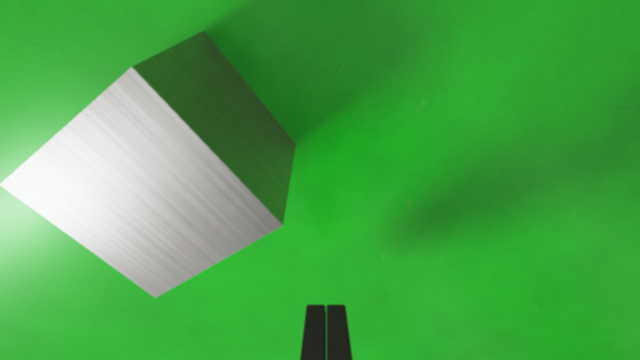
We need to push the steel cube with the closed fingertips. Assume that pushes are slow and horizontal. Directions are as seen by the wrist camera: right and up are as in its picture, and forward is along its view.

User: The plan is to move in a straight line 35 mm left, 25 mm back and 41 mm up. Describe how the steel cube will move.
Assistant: It slides along with almost no turn.

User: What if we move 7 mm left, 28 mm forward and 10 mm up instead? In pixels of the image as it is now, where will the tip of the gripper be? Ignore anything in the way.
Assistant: [308, 275]

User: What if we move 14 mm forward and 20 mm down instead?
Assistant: [324, 359]

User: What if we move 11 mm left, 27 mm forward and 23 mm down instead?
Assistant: [301, 348]

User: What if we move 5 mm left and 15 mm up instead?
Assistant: [312, 283]
